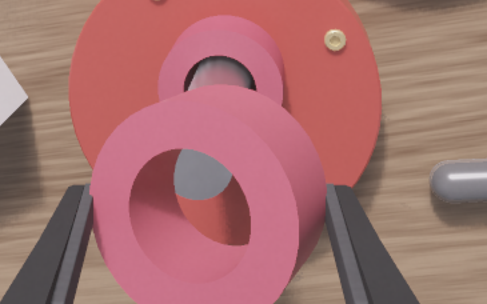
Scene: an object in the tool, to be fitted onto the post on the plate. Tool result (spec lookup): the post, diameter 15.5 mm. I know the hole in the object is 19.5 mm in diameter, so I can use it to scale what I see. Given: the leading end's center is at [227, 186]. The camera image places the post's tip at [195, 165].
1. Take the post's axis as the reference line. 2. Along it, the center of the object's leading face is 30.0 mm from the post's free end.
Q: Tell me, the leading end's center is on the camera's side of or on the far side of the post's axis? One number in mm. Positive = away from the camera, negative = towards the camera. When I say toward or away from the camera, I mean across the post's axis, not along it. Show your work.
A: Leading end at [227, 186], post at [195, 165]
Gap along the axis ≈ 30.0 mm
Pushed straight on, it lands at [243, 115]
Its miss has a component of 61.3 px towards the camera
Scale that way ≈ 4.53 px/mm
Offset = 61.3 / 4.53 = 13.5 mm
Answer: -13.5
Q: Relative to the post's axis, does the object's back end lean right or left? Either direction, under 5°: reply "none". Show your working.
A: Leading end at [227, 186]
10 mm back along its center line: [202, 204]
If it were straight, that would be at [220, 217]
The difference has a component of 20.8 px left
At about 6.67 px/mm, that's 20.8 / 6.67 = 3.1 mm
Its back end leans asin(3.1 / 10) = 18° that way, so its leading end points right
Answer: Left
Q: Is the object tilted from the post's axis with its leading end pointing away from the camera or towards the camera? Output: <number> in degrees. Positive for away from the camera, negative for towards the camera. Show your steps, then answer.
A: Leading end at [227, 186]
10 mm back along its center line: [202, 204]
If it were straight, that would be at [220, 217]
The difference has a component of 5.5 px towards the camera
At about 6.01 px/mm, that's 5.5 / 6.01 = 0.9 mm
Its back end leans asin(0.9 / 10) = 5° that way, so its leading end points away from the camera
Answer: 5
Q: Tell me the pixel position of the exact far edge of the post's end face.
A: [186, 198]
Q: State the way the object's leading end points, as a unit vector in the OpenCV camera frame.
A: [0.40, -0.02, 0.92]
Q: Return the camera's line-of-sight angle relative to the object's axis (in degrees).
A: 28°
